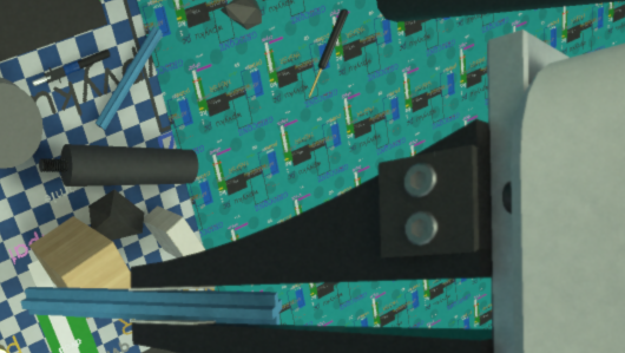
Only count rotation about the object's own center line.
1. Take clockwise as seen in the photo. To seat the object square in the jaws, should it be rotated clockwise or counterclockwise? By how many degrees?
17.5° clockwise
